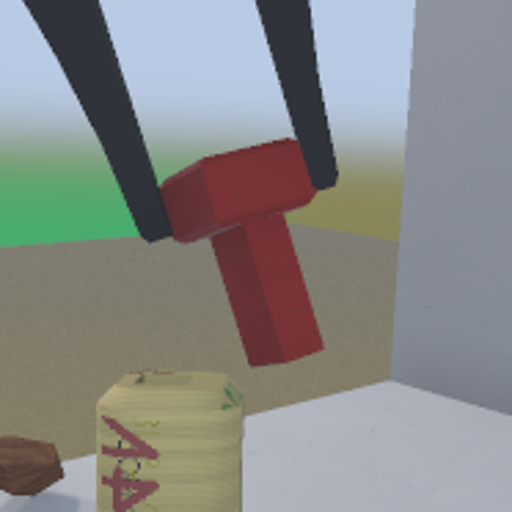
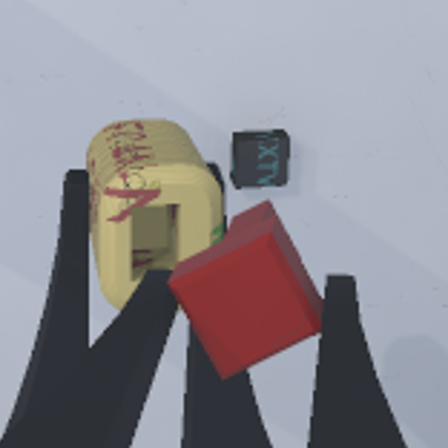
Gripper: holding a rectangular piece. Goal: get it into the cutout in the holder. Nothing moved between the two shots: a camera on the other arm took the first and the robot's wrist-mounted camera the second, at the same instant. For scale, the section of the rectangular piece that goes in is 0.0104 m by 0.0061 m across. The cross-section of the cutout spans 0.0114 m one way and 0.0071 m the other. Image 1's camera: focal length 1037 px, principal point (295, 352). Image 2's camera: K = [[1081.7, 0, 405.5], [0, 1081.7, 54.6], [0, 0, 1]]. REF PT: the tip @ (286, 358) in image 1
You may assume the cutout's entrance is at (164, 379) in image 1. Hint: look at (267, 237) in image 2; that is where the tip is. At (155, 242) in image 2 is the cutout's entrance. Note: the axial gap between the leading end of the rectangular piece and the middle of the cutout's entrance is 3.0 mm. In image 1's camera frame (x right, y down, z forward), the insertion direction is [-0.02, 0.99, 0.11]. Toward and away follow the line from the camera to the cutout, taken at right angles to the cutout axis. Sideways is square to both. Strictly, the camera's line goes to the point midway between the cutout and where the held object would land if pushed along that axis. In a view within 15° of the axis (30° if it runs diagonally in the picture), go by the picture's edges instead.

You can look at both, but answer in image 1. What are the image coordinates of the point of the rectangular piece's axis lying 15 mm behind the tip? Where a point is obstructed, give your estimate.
(253, 250)
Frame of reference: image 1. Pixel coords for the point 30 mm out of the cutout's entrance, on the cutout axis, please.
(167, 148)
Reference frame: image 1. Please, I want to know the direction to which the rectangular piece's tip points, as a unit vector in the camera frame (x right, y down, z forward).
[0.29, 0.95, 0.09]
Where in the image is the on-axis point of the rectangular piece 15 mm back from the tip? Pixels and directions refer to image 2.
(256, 273)
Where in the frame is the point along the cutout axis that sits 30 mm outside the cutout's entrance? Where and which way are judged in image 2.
(186, 328)
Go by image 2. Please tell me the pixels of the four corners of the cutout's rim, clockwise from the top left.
(130, 206), (180, 203), (179, 276), (130, 281)
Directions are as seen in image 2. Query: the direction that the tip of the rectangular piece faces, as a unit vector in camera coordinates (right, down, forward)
[-0.03, -0.16, 0.99]
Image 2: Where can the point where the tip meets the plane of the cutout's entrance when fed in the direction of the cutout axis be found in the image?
(263, 230)
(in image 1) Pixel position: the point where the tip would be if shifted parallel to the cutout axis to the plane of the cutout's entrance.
(286, 381)
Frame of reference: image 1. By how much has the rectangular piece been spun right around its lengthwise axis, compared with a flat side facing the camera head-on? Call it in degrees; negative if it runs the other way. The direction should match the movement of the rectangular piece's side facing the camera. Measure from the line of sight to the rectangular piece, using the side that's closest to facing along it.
28
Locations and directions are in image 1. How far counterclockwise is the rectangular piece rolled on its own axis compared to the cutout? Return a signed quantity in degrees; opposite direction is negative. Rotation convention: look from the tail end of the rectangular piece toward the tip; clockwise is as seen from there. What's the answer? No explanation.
29
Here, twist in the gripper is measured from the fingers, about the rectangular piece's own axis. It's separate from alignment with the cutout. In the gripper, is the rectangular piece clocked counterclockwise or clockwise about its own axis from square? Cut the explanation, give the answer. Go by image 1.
counterclockwise
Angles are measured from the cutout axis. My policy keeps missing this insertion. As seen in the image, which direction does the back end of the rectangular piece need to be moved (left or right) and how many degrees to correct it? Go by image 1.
Right, 18 degrees
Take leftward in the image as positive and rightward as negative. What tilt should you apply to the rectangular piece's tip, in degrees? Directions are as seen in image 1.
18°
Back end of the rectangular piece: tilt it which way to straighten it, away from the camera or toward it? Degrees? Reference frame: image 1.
Toward the camera, 2°
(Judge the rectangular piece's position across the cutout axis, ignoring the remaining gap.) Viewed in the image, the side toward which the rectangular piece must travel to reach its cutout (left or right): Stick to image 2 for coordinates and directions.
Left
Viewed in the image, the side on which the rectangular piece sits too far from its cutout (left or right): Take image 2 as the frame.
Right
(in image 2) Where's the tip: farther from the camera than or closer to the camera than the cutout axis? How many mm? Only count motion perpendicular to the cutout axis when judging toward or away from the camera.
6 mm farther
